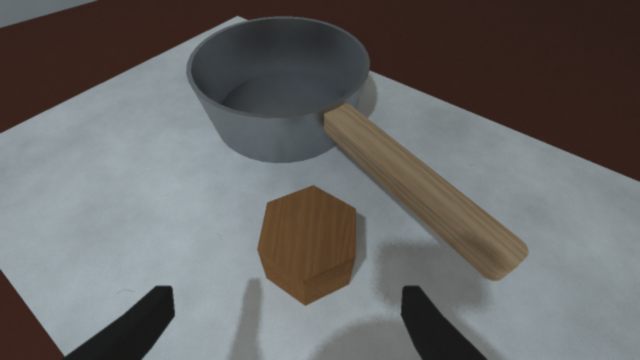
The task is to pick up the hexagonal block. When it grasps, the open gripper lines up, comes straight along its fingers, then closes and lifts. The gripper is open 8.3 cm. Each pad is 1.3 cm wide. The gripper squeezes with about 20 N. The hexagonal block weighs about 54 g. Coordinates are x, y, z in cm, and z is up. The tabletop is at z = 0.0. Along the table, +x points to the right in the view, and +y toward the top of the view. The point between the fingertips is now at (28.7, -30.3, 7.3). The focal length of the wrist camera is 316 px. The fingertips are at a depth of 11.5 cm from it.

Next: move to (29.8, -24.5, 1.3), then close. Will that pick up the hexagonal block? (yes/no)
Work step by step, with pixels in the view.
Open fingertips: (251, 237) and (383, 238)
Their height above the table: 1.3 cm
Way in: clear.
The fingers overlap it by 4.6 cm from their tips.
Width at the pads: 5.1 cm
Once gripped, the pads press on it head-on.
Weight: about 54 g
Center of mass: (309, 244)
The pads can hold that.
Answer: yes

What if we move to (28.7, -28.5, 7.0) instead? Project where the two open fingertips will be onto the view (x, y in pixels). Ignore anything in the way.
(187, 258) and (391, 258)

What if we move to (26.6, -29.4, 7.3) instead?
(125, 276) and (343, 276)

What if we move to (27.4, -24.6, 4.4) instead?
(198, 210) and (349, 211)

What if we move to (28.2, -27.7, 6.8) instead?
(183, 241) and (377, 242)
